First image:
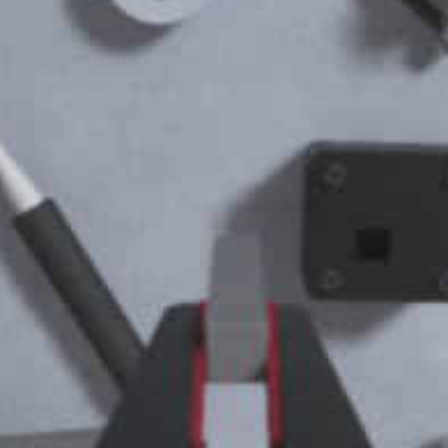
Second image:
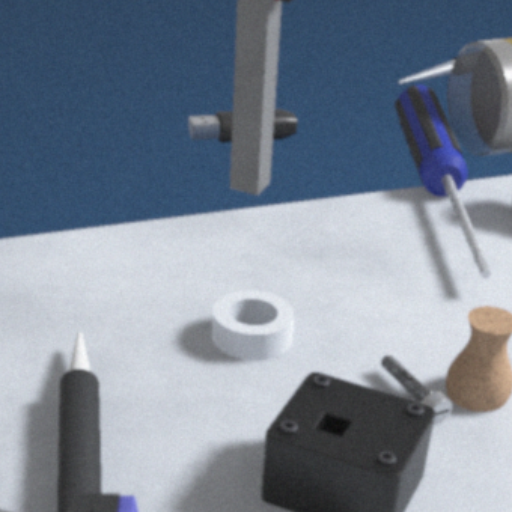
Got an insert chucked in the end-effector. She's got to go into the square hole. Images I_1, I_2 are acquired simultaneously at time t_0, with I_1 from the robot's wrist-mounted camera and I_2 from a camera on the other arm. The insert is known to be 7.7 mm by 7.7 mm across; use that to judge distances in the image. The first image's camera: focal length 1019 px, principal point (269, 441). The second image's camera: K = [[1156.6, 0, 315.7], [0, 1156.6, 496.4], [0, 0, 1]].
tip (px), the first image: (236, 256)
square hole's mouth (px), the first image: (372, 245)
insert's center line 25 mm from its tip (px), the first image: (236, 288)
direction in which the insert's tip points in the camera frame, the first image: [-0.03, -0.37, 0.93]
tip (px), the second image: (249, 186)
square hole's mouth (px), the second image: (333, 423)
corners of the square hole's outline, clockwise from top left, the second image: (325, 412), (351, 420), (341, 435), (314, 427)
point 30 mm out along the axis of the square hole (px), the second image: (344, 332)
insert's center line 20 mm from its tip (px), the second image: (253, 110)
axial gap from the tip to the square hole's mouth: 59 mm
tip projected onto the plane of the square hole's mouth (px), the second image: (239, 375)
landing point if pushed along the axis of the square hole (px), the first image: (236, 206)

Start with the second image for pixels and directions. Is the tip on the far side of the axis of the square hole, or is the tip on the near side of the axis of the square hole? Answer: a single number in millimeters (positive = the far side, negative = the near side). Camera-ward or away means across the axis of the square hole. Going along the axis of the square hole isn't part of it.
19

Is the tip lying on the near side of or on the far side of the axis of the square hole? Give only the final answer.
far side

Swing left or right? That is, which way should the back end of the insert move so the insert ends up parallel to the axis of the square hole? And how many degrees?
0°

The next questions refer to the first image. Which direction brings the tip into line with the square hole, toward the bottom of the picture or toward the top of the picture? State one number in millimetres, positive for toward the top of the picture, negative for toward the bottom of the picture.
-9

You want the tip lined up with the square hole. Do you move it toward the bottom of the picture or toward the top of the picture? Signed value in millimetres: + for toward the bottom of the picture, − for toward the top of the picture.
9
